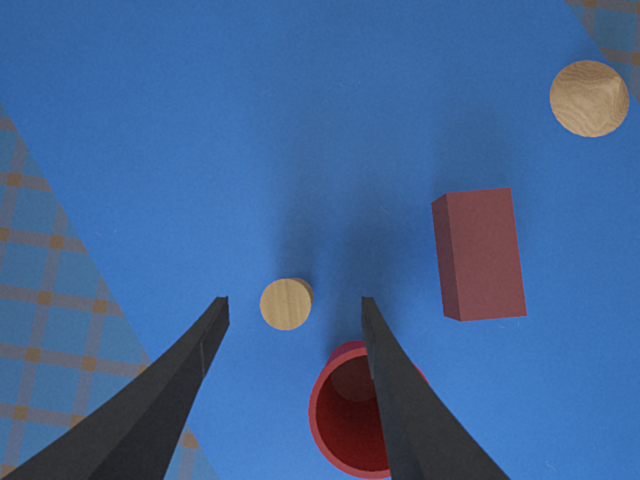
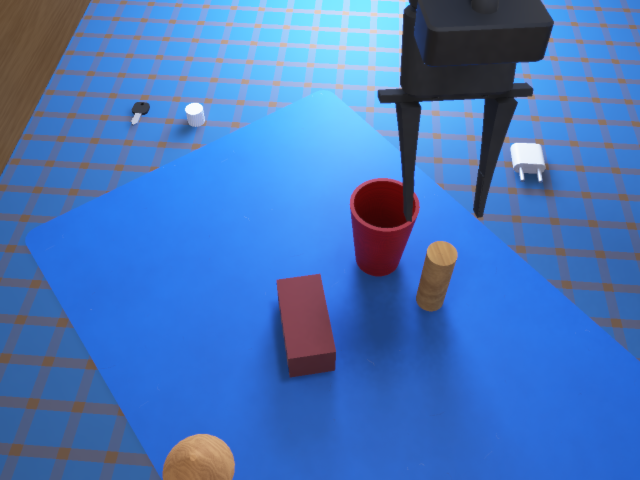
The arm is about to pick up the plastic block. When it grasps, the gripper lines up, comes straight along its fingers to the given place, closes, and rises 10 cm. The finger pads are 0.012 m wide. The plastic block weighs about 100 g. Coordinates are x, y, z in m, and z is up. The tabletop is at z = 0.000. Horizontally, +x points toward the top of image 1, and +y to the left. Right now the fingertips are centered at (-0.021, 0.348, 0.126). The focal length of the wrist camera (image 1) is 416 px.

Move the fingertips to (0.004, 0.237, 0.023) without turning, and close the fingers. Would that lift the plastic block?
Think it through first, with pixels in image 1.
Open fingertips: (439, 257) and (519, 257)
Their height above the table: 0.023 m
Way in: clear.
The fingers overlap it by 0.015 m from their tips.
Width at the pads: 0.041 m
Once gripped, the pads press on it about 5° from head-on.
Weight: about 100 g
Center of mass: (475, 255)
The pads can hold that.
Answer: Yes.
